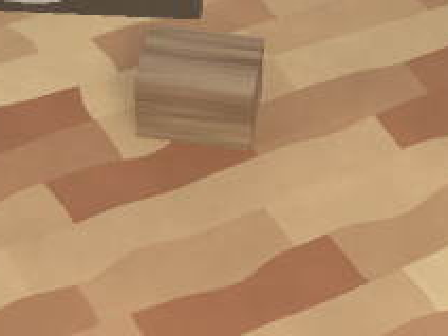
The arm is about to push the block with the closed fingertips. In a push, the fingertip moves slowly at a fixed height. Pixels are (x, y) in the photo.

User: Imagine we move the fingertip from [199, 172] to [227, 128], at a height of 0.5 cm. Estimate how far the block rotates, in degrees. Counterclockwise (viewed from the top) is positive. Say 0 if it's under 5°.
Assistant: 15

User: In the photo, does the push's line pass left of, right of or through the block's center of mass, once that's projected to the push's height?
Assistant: Right of it

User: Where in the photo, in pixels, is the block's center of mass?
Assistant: [200, 87]

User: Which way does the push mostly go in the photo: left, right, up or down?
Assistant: up
